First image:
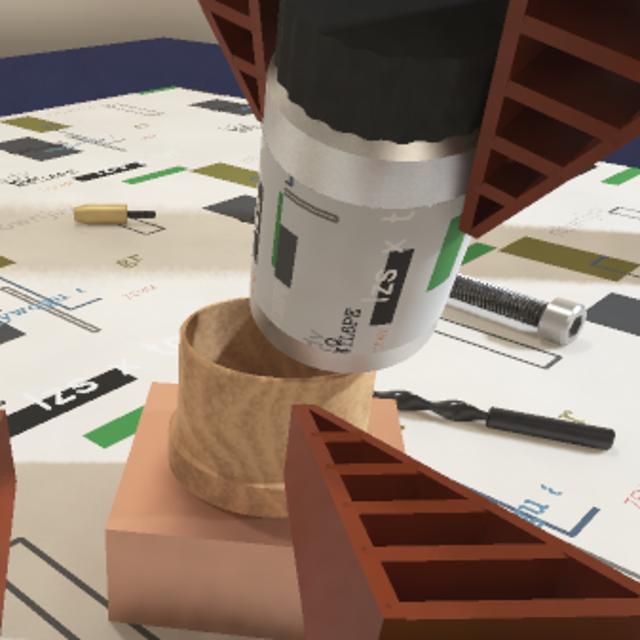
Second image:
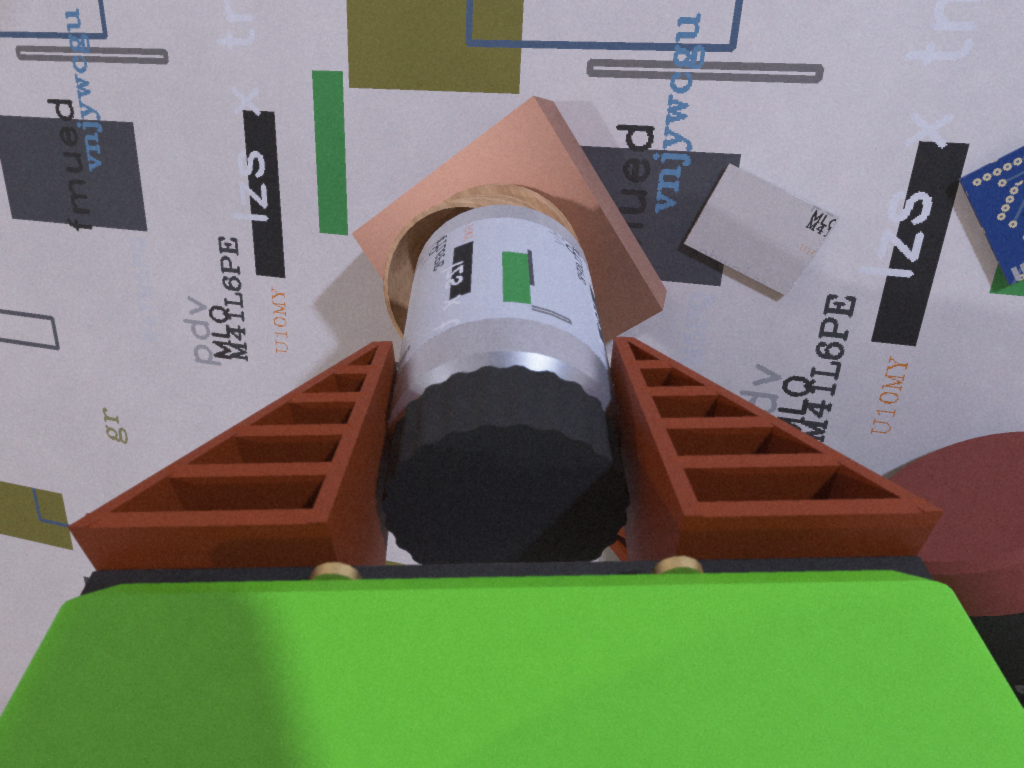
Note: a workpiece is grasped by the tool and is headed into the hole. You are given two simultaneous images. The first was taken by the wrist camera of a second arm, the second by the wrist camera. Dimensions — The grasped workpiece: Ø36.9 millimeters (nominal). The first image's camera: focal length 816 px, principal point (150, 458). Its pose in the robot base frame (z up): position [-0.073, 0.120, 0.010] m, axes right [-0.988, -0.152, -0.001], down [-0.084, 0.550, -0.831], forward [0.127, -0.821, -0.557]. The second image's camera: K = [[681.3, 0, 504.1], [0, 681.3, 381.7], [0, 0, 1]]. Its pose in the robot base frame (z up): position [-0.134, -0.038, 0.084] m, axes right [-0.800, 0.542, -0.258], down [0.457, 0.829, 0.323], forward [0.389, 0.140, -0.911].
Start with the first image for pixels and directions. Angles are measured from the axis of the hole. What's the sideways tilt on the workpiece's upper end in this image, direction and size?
Right, 2°
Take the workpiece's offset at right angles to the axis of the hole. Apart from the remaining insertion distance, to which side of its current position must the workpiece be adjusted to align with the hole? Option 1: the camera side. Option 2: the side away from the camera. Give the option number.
2
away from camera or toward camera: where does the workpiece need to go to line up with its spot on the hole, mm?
away from camera, 1.4 mm
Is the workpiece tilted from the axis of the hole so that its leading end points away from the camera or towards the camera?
Away
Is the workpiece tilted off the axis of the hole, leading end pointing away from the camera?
Yes
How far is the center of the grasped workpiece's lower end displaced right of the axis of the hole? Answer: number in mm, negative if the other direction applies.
11.9
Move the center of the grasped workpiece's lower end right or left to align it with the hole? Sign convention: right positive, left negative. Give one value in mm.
-11.9
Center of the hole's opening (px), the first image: (278, 333)
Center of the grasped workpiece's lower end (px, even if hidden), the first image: (341, 304)
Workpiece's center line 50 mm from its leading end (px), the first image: (394, 73)
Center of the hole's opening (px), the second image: (465, 293)
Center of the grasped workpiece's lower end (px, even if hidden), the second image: (502, 281)
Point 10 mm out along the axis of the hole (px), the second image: (451, 302)
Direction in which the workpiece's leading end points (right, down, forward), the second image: [-0.01, -0.64, 0.77]
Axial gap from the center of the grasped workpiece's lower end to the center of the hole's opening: 8.1 mm
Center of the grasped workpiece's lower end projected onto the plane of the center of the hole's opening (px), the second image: (511, 274)
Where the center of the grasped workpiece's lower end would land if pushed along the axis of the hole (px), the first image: (336, 342)
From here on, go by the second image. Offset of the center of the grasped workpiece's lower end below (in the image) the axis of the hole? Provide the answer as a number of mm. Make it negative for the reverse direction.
-4.9
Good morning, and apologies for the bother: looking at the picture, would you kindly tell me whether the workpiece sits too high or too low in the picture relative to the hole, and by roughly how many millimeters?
Too high, by 4.9 mm
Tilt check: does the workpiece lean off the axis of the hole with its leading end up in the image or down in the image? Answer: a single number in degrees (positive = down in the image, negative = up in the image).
-20
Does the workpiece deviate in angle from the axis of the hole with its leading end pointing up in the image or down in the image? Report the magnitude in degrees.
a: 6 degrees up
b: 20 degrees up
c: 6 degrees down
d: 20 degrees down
b
